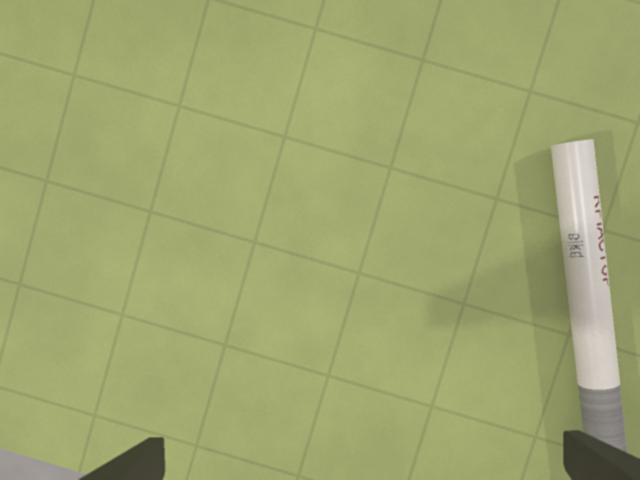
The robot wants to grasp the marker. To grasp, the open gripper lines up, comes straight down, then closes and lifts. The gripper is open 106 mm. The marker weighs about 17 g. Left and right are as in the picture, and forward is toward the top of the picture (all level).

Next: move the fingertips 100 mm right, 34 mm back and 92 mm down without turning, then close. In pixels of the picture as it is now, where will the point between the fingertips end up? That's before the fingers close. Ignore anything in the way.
(590, 441)

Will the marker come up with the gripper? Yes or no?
Yes

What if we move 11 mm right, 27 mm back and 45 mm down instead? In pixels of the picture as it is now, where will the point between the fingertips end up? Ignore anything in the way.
(388, 473)

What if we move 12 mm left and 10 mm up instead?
(316, 466)

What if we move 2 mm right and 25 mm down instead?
(363, 418)

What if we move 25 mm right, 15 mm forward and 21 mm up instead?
(476, 424)

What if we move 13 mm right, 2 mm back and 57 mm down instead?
(391, 390)

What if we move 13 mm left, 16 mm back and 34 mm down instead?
(317, 455)
